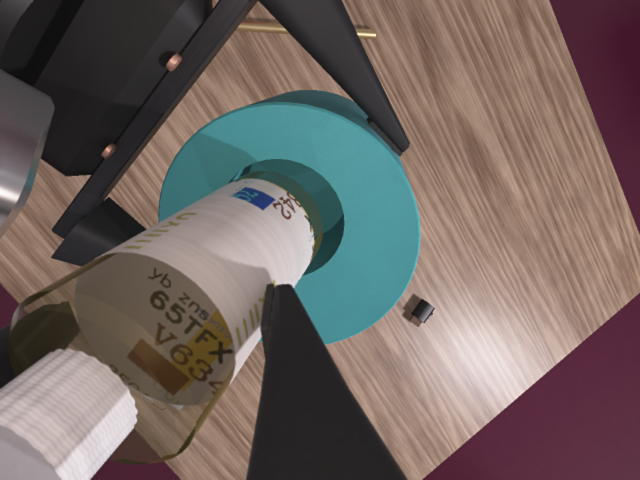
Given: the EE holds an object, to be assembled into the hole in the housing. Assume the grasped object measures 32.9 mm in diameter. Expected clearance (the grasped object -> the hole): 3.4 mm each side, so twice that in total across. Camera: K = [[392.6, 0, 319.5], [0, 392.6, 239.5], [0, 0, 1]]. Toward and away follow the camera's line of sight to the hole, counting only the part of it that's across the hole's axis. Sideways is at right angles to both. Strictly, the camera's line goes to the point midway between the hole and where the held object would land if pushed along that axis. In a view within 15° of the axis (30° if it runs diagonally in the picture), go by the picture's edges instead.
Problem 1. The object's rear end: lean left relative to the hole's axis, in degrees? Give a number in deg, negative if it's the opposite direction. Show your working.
Leading end at (272, 222)
50 mm back along its center line: (175, 313)
If it were straight, that would be at (217, 317)
The difference has a component of 39.0 px left
At about 5.27 px/mm, that's 39.0 / 5.27 = 7.4 mm
Its rear end leans asin(7.4 / 50) = 9° that way, so its leading end points right
So: 9
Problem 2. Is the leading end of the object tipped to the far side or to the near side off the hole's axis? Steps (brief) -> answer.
If it were straight, the object would be seen about 25° from end-on
It's seen about 31° from end-on
Its rear end leans 31 - 25 = 6° to the far side, so its leading end points to the near side
So: near side
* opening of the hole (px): (280, 222)
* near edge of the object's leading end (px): (293, 183)
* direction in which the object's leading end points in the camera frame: [0.27, -0.40, 0.88]
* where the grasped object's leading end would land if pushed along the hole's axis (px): (274, 219)
